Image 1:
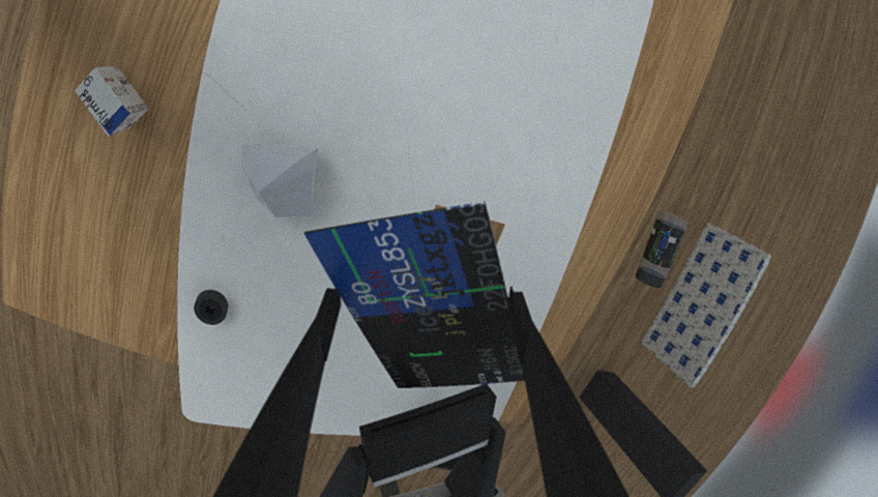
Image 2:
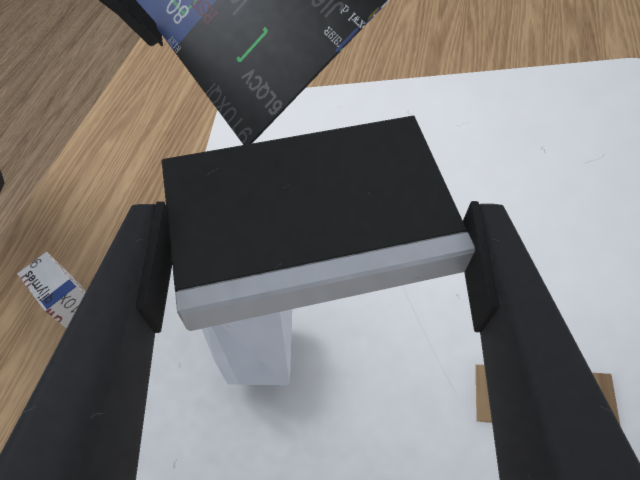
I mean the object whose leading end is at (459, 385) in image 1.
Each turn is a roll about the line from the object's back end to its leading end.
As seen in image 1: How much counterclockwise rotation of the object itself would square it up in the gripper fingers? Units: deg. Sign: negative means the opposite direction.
7
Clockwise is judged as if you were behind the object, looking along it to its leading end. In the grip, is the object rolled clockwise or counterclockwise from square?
Clockwise
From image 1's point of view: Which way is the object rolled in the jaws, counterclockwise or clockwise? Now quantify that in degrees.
7 deg clockwise
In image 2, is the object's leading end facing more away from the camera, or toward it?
Toward
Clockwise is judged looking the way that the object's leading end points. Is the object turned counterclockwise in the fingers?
No
